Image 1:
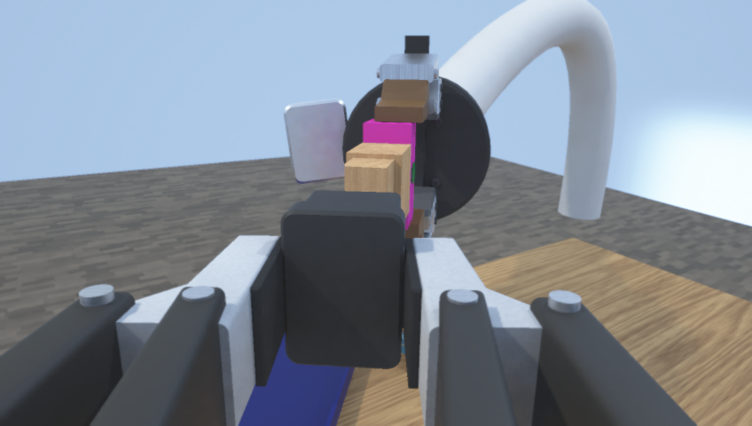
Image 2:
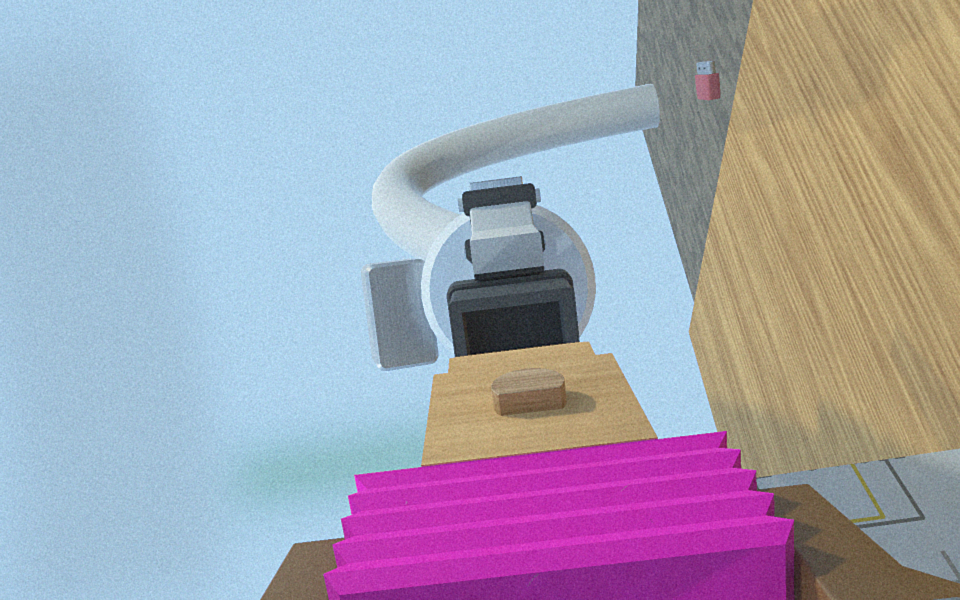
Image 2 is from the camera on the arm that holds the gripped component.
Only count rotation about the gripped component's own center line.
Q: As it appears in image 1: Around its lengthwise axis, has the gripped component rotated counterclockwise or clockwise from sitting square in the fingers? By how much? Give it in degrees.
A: 0°

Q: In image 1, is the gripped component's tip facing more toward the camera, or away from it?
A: Toward
